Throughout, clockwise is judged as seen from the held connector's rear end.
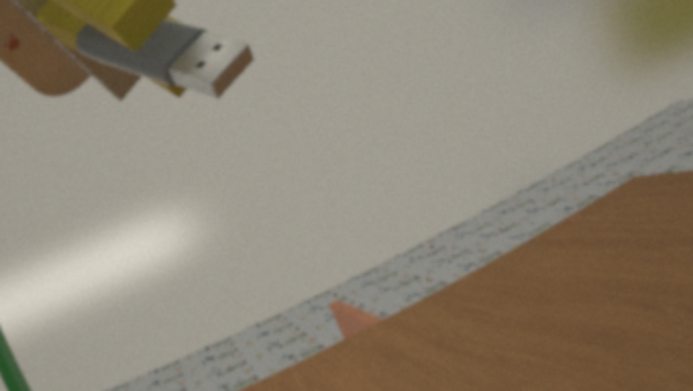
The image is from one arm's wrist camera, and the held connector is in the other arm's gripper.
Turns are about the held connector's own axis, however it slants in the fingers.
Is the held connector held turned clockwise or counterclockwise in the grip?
counterclockwise

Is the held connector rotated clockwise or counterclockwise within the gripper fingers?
counterclockwise
